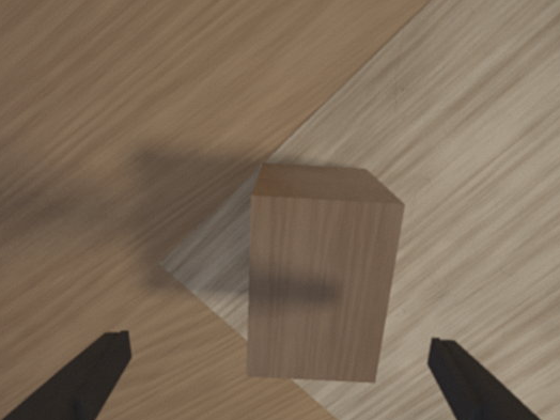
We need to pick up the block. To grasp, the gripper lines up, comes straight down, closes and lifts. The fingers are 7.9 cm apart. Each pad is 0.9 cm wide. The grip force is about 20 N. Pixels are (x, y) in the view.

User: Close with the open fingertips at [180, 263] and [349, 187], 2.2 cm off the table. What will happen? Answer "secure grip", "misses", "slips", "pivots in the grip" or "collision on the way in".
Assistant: collision on the way in
